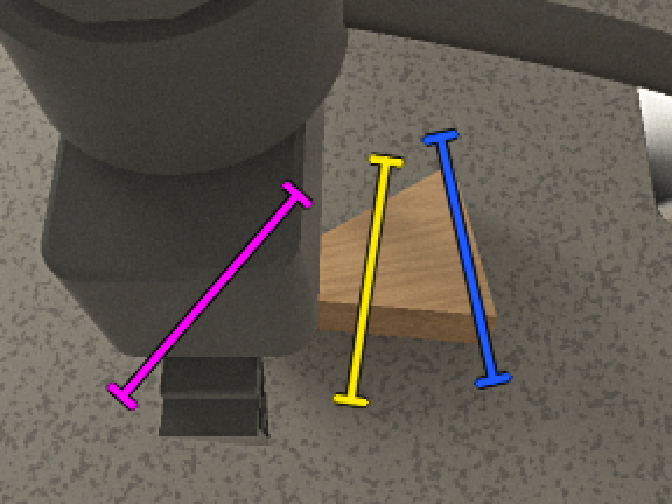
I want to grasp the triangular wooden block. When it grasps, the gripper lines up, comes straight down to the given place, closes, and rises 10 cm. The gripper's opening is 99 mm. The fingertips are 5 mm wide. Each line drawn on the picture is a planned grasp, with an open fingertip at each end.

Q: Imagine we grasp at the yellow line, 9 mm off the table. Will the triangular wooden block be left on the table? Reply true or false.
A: false
